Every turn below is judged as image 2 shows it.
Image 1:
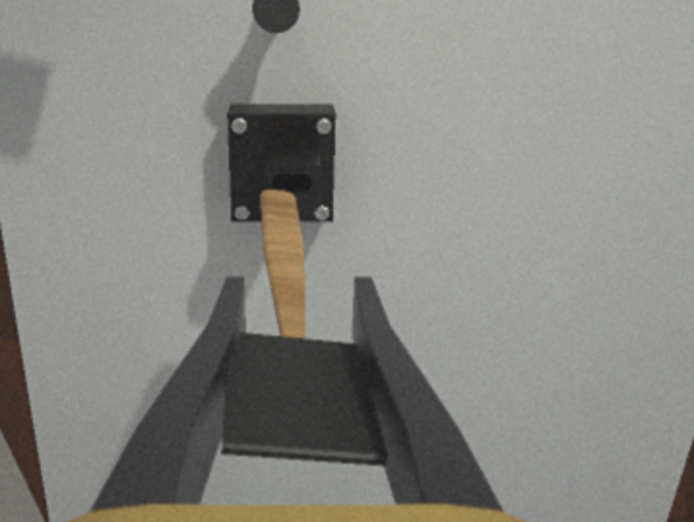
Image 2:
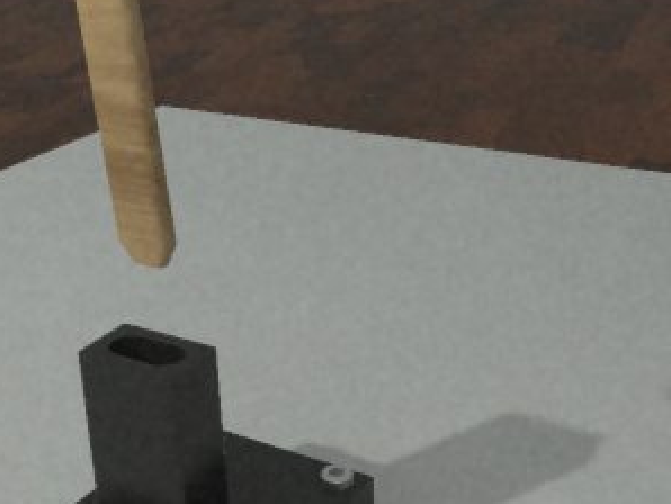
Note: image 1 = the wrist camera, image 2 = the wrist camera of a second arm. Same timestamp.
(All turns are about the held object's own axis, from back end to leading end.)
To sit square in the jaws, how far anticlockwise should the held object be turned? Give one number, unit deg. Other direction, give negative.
+8.4
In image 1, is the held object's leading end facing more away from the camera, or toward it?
Away
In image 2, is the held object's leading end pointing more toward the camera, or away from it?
Away
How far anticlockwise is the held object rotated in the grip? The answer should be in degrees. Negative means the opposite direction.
-8.4
